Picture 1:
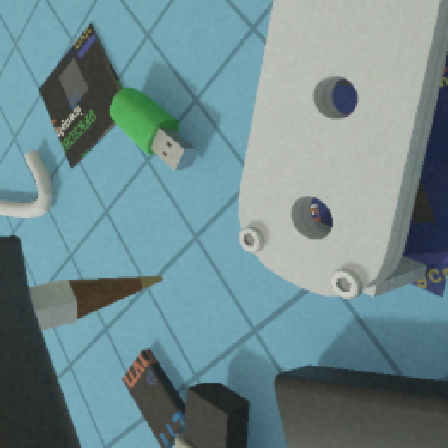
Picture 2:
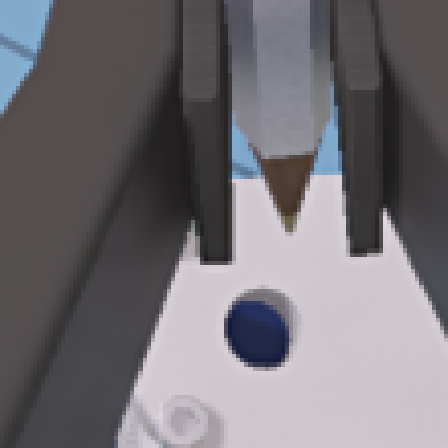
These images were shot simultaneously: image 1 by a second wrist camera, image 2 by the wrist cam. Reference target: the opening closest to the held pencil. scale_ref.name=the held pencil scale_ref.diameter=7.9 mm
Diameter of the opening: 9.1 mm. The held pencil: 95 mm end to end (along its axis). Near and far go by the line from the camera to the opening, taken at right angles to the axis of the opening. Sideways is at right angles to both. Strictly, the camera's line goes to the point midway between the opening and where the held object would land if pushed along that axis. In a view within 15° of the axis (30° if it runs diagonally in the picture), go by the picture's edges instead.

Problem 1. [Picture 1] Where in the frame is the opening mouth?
(311, 217)

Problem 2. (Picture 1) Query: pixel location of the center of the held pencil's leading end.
(161, 278)

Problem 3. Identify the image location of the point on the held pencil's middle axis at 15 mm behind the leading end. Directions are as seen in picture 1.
(85, 296)

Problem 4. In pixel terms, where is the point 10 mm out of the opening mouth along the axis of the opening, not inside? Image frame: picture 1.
(284, 223)

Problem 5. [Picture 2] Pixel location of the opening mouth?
(263, 328)

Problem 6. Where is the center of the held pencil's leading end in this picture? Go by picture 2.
(289, 230)

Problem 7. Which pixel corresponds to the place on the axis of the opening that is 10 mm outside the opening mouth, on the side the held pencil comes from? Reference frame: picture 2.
(281, 311)

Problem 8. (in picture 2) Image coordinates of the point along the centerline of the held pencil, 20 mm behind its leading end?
(283, 105)

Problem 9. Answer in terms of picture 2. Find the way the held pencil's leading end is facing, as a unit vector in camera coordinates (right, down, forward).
[0.00, 0.61, 0.79]

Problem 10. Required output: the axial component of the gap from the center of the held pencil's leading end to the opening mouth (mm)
44.5

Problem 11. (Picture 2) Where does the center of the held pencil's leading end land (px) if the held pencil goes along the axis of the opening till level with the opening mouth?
(210, 323)

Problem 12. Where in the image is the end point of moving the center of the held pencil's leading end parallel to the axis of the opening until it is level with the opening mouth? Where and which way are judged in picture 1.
(301, 242)

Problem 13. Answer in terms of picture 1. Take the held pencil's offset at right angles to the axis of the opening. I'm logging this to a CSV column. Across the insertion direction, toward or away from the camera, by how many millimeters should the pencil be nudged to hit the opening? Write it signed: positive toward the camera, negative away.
4.2

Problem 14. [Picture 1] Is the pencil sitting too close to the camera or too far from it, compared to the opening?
Too far

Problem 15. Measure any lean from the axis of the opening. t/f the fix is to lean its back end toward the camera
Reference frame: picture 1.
true

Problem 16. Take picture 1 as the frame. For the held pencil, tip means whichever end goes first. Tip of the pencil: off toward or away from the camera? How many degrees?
Toward, 20.2°

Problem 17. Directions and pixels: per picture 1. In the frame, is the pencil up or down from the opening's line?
It's down from the line in the frame.

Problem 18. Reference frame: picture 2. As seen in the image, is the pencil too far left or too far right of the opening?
Too far left

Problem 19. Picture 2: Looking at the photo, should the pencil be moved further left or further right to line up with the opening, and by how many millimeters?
Further right, 6.1 mm
